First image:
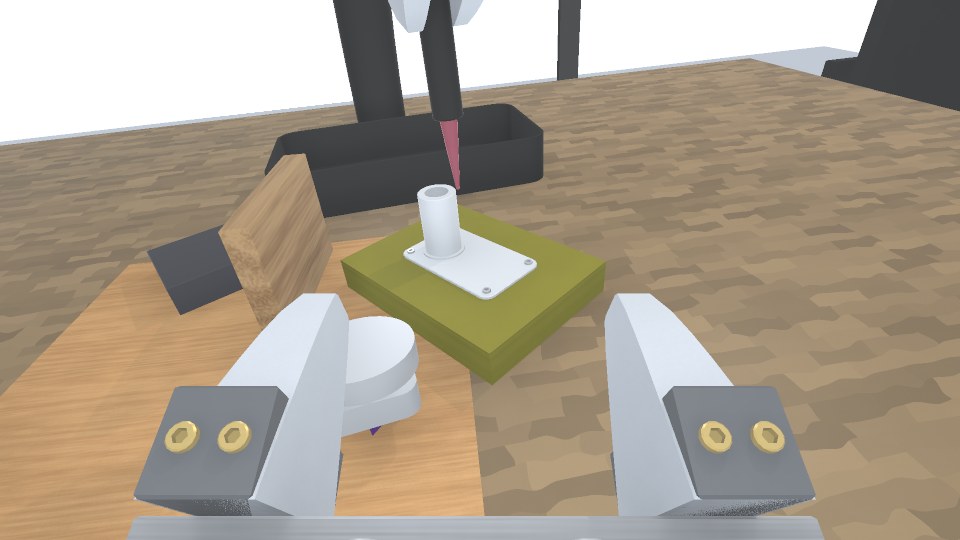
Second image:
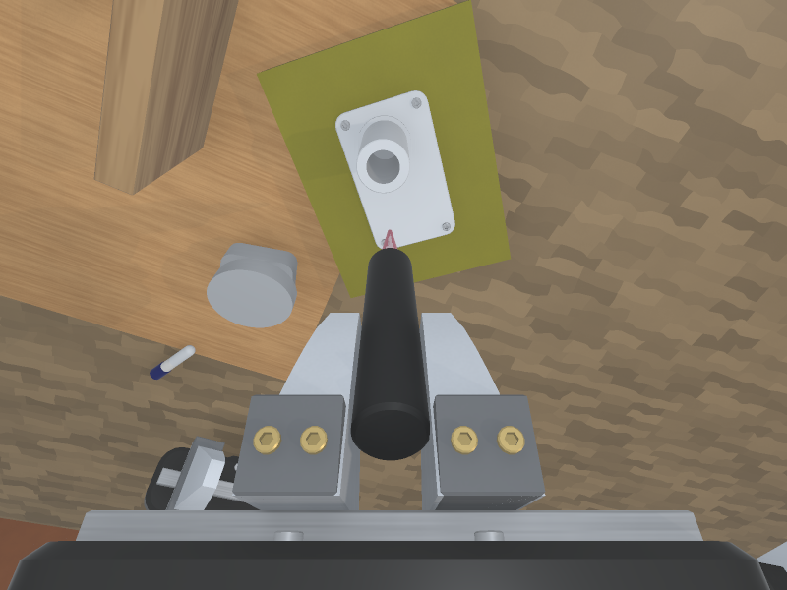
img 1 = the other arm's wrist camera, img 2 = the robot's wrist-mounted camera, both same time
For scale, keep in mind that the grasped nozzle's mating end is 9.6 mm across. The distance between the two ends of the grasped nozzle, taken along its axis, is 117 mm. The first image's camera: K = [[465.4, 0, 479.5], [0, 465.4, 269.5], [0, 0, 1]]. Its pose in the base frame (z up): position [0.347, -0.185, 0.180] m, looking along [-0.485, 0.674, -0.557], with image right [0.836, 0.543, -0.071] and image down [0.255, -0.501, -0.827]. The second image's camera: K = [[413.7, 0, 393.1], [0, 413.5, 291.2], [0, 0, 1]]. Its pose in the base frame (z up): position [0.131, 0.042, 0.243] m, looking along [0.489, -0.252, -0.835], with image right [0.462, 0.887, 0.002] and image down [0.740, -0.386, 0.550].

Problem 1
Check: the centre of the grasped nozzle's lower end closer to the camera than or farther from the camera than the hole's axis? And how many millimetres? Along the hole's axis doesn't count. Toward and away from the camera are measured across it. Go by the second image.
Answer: farther, 25.3 mm

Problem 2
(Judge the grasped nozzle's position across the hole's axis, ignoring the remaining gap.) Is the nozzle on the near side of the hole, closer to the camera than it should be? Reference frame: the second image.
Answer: No

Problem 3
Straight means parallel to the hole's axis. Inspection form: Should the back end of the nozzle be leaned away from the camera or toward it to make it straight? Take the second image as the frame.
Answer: The back end should be leaned 5.2° away from the camera.

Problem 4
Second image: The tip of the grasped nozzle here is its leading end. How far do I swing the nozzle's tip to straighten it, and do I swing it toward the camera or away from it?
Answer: 5.2°, toward the camera

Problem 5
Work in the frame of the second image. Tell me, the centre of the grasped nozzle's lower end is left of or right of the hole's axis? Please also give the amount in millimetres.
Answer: right, 3.9 mm
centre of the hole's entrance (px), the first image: (436, 191)
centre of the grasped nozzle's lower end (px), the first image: (458, 188)
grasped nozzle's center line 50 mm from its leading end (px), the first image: (444, 93)
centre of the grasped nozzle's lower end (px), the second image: (389, 231)
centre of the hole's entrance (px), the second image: (383, 167)
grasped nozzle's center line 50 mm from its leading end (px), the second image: (390, 282)
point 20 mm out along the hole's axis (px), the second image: (382, 182)
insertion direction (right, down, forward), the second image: [0.00, -0.55, 0.84]
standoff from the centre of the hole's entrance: 10.3 mm
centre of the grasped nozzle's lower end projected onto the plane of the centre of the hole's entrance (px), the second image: (389, 221)
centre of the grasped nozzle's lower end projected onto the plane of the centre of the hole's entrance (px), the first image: (459, 205)
